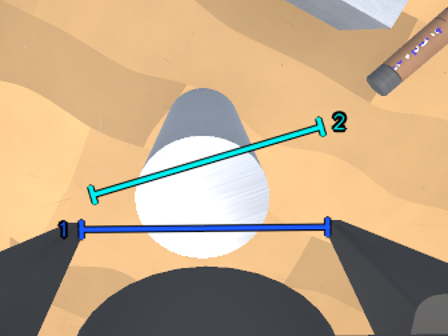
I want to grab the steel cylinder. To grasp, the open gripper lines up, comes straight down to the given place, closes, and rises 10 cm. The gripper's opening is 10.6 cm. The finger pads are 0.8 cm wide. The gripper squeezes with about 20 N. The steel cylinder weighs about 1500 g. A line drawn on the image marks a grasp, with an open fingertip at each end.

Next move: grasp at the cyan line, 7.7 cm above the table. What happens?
It's held firmly, and lifts cleanly.
